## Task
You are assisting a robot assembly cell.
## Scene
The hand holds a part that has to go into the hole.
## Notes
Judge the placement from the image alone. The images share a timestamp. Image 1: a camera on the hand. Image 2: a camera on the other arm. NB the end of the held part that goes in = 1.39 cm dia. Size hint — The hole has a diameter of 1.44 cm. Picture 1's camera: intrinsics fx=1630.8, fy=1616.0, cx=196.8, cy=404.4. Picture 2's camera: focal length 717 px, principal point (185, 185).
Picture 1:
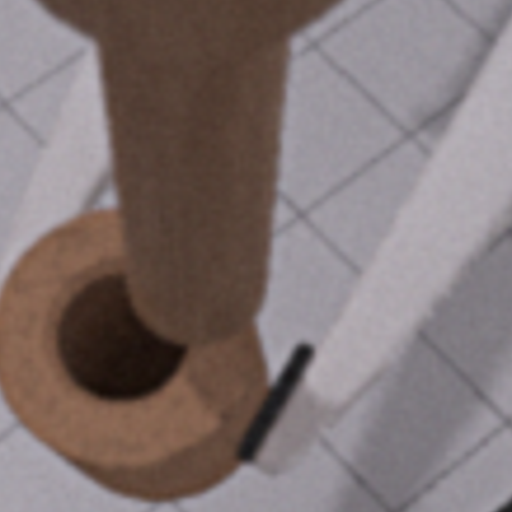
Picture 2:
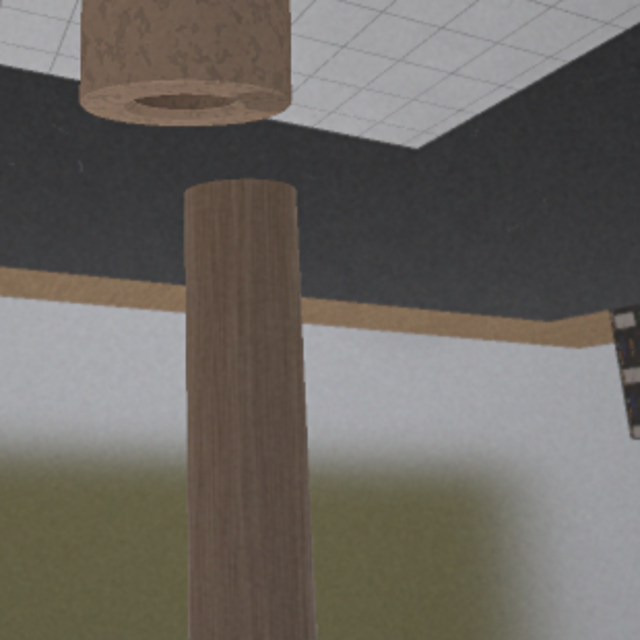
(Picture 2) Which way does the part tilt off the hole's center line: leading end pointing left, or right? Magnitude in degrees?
Left, 0.8°

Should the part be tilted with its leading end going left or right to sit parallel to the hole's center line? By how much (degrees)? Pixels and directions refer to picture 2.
Right, 0.8°

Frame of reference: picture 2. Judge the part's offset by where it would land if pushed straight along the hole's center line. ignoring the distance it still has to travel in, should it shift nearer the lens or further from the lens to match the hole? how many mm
further from the lens, 6.8 mm

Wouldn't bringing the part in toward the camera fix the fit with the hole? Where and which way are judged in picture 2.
No

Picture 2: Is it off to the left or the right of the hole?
right

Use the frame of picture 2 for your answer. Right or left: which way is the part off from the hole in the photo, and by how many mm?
Right, 7.1 mm

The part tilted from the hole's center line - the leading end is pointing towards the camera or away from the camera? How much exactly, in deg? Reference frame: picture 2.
Away, 8.5°
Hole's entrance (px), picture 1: (120, 334)
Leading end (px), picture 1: (198, 280)
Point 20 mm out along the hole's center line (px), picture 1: (92, 291)
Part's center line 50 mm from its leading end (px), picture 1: (192, 24)
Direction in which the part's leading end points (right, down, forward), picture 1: [0.01, 0.28, 0.96]
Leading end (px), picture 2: (240, 192)
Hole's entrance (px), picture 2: (185, 108)
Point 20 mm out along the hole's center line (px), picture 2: (185, 254)
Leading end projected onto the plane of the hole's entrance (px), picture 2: (239, 96)
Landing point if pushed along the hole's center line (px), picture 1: (208, 307)
